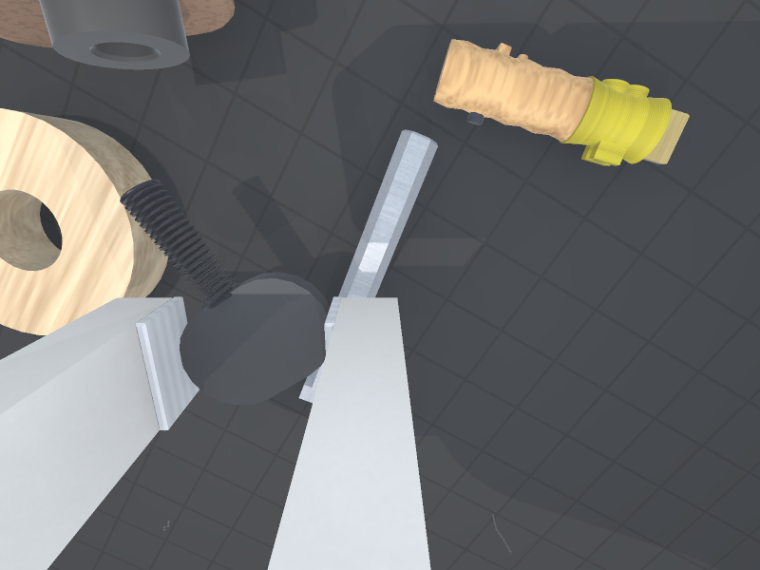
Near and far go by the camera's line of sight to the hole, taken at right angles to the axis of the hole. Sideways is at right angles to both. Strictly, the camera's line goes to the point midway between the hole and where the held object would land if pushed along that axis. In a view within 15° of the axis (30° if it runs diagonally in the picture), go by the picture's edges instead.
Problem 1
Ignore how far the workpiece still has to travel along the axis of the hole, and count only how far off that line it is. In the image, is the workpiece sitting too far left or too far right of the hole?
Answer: Left

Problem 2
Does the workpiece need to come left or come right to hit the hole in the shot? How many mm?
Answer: Right, 3.4 mm

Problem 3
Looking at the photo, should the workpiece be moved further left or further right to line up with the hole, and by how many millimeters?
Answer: Further right, 3.4 mm

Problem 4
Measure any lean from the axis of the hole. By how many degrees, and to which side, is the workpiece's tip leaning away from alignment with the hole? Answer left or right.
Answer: 23 degrees, left

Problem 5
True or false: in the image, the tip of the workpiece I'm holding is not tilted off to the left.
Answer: False
